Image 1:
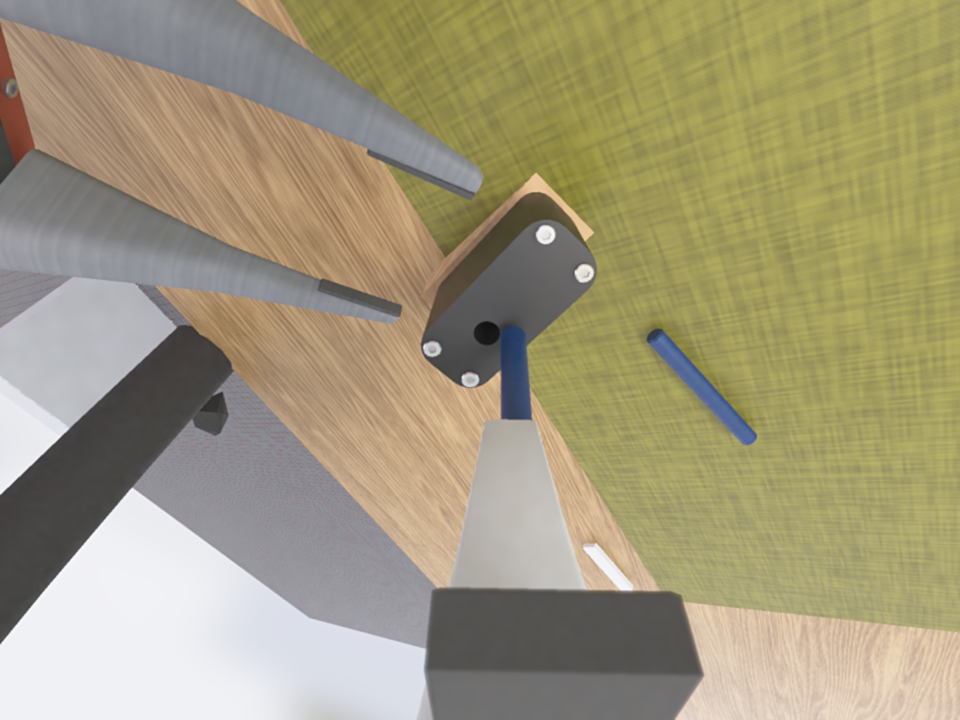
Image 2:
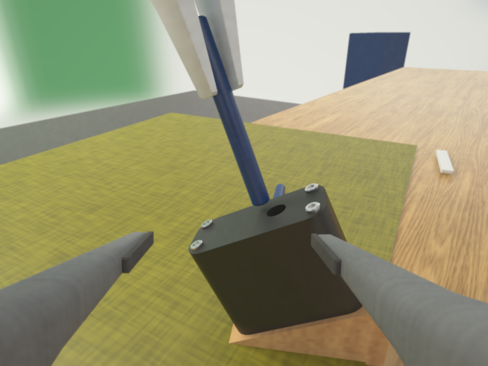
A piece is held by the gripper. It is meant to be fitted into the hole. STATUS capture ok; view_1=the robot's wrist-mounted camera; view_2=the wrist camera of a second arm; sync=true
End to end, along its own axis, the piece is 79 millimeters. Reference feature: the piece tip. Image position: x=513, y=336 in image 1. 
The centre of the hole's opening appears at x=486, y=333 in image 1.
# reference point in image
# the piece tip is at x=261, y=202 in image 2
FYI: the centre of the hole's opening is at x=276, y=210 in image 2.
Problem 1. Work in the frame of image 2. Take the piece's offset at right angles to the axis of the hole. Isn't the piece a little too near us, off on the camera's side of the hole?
No

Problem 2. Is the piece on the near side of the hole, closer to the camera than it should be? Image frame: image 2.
No
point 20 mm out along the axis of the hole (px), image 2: x=256, y=170

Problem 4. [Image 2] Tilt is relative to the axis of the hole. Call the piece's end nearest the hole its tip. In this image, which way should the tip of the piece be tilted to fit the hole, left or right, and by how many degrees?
Right, 6 degrees

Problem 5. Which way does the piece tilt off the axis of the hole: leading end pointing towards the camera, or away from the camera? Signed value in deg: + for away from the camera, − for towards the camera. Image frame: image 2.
-3

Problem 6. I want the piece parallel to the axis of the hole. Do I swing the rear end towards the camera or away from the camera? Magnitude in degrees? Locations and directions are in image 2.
3° towards
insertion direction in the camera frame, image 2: [0.43, 0.84, 0.32]
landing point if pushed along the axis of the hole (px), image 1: x=513, y=332
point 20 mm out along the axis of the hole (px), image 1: x=485, y=360
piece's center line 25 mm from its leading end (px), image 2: x=242, y=150
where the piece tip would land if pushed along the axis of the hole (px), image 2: x=264, y=208
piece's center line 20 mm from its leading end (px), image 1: x=514, y=371

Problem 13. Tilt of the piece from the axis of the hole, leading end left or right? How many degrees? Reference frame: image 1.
0°

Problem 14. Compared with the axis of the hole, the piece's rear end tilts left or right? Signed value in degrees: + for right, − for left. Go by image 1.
0
